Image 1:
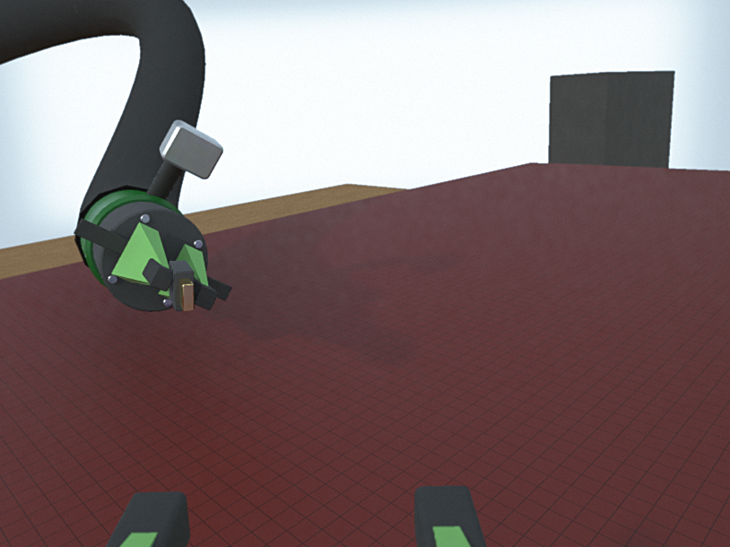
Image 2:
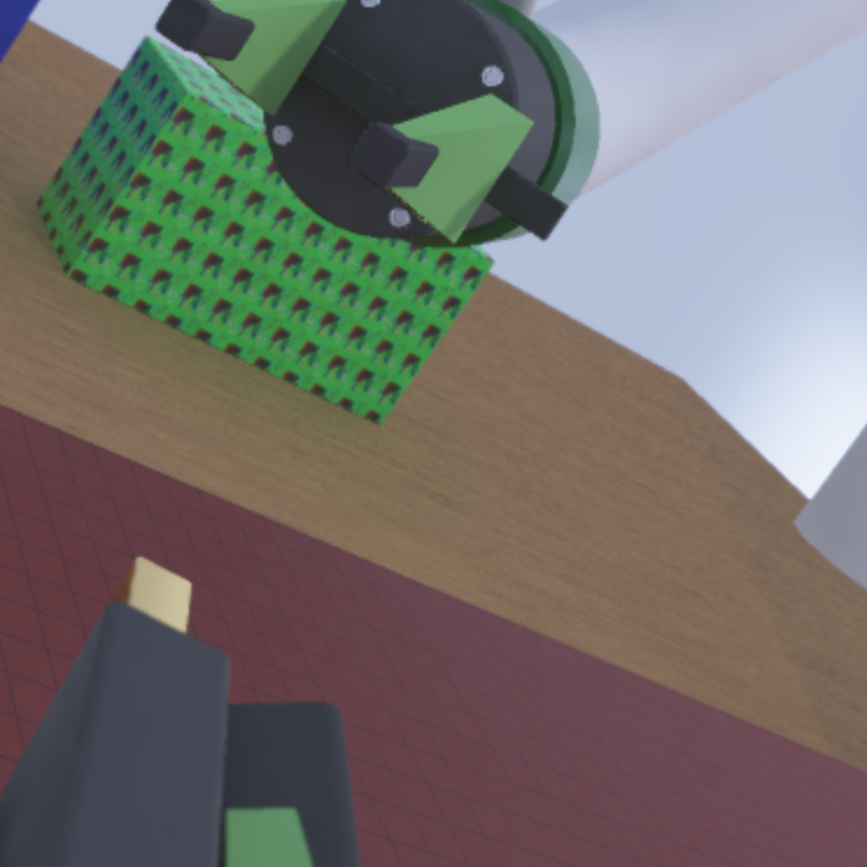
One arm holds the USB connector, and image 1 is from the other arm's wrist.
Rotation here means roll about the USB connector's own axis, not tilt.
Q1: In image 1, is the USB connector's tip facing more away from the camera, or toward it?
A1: toward
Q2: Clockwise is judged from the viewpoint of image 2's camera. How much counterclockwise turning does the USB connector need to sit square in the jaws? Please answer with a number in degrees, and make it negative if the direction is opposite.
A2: +29.3
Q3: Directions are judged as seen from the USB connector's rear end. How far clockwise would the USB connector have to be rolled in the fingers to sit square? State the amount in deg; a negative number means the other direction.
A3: -29.3
